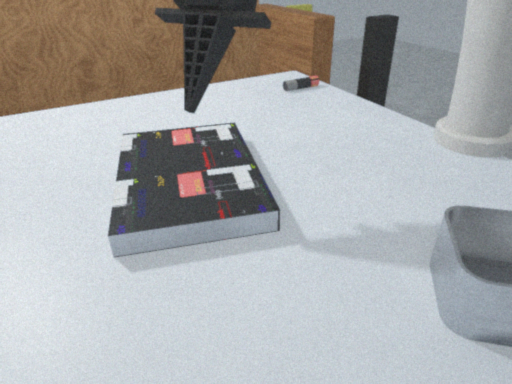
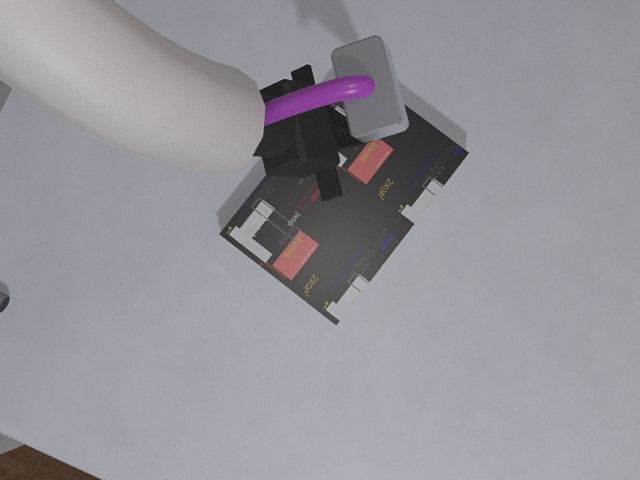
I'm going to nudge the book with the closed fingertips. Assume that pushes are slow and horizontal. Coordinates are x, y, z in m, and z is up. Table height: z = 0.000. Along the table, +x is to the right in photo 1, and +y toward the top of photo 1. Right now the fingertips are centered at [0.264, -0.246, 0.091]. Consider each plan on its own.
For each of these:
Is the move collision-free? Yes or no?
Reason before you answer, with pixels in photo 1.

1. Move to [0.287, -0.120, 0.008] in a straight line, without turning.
Path of the gripper's tip: [189, 112] to [230, 140]
Height above the table: 0.091 m to 0.008 m
After 0.123 m, a finger hits the book at [227, 137].
Answer: No

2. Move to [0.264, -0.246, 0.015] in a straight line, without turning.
Path of the gripper's tip: [189, 112] to [198, 189]
Height above the table: 0.091 m to 0.015 m
After 0.068 m, a finger hits the book at [199, 181].
Answer: No

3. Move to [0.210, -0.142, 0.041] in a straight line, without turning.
Path of the gripper's tip: [189, 112] to [160, 123]
Height above the table: 0.091 m to 0.041 m
Nothing is in the way.
Answer: Yes
